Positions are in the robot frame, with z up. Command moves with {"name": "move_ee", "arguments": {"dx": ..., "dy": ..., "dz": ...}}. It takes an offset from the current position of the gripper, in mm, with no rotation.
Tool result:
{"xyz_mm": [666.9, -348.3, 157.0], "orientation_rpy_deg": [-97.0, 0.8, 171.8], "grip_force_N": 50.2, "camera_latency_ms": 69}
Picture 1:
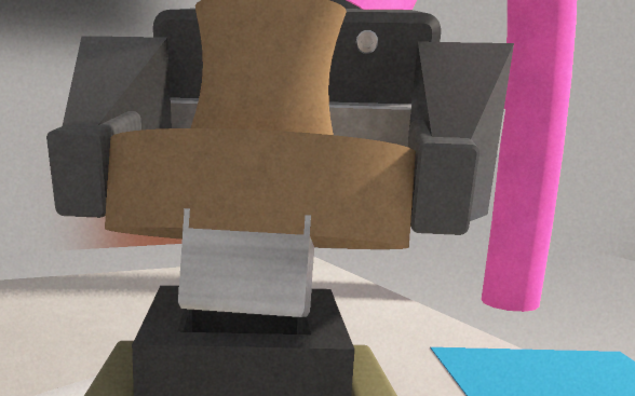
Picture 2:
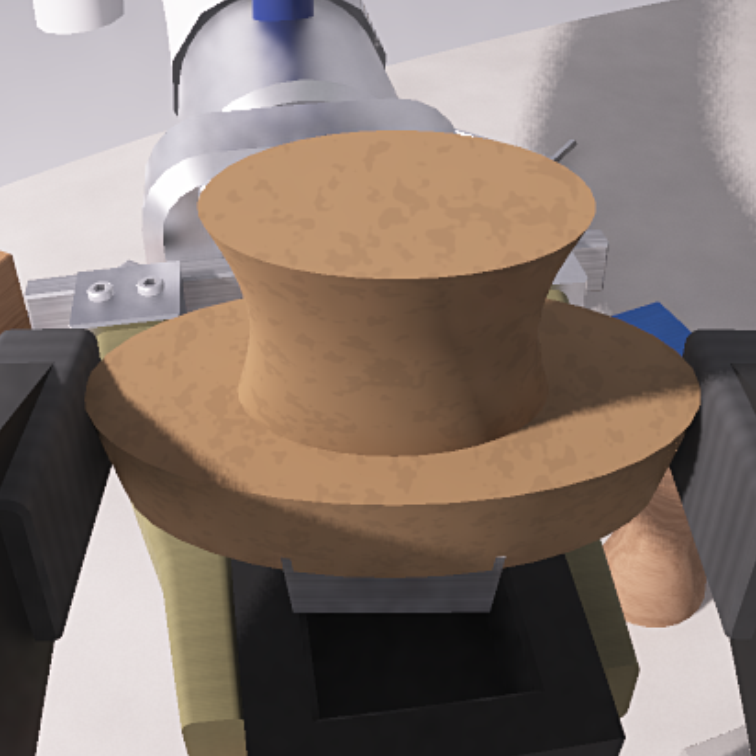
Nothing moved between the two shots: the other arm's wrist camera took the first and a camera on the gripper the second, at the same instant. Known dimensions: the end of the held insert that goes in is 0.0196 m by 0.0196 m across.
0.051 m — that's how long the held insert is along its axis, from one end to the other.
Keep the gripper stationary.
{"name": "move_ee", "arguments": {"dx": 0.0, "dy": 0.0, "dz": 0.0}}
